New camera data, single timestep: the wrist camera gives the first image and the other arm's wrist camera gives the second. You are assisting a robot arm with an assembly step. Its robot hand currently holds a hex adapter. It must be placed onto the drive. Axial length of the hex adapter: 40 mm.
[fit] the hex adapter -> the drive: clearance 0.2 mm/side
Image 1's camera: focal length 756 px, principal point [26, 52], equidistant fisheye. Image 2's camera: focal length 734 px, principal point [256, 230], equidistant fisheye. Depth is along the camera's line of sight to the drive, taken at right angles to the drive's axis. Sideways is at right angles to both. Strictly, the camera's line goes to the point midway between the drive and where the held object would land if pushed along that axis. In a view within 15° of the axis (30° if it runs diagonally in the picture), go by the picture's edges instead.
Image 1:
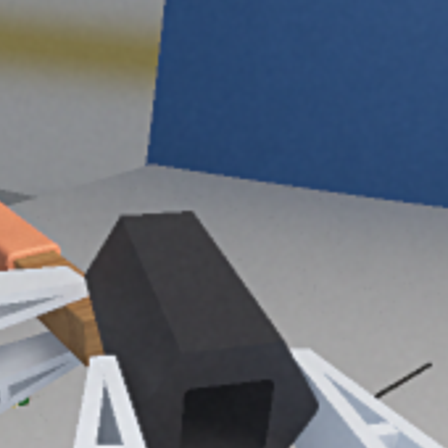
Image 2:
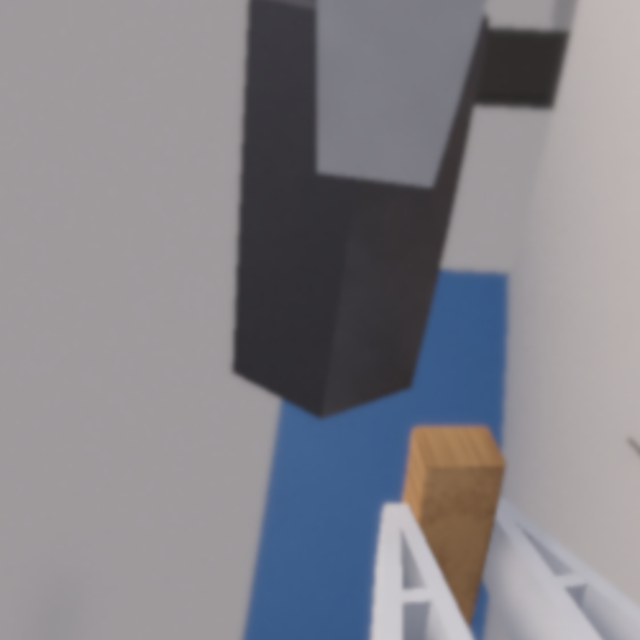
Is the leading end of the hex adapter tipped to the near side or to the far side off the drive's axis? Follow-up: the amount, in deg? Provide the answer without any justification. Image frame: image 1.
Far side, 13°

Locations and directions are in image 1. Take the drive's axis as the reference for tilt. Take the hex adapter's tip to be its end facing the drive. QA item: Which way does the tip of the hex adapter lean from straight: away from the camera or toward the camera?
The tip leans 13° away from the camera.

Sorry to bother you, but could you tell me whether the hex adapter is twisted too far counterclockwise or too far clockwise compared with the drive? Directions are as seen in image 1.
Clockwise

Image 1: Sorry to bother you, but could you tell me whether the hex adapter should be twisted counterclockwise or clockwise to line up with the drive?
Counterclockwise
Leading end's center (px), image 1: [154, 270]
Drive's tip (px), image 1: [110, 339]
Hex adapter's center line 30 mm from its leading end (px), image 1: [203, 373]
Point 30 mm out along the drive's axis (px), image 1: [210, 421]
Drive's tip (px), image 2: [458, 445]
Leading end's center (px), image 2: [322, 348]
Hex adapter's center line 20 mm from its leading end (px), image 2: [343, 192]
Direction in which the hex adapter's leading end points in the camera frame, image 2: [-0.05, 0.84, 0.54]
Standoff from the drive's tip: 11 mm
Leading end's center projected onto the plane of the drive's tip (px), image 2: [317, 433]
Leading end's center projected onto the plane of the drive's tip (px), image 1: [121, 249]

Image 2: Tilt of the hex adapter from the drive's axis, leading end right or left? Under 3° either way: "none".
Left

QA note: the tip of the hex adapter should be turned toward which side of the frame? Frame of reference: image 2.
Right
